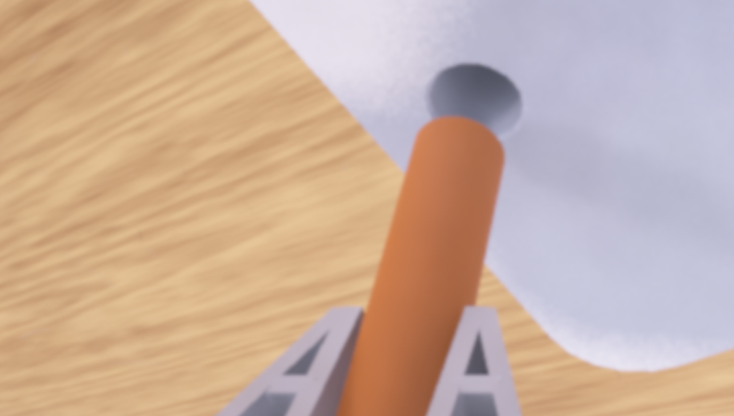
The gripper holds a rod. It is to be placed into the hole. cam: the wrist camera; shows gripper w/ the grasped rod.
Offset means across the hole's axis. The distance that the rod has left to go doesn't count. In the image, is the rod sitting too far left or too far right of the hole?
Left
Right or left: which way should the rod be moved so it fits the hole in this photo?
right
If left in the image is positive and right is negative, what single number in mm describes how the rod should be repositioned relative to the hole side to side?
-1 mm
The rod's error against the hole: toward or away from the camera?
Away
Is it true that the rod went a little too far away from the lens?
Yes
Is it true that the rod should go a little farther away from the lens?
No
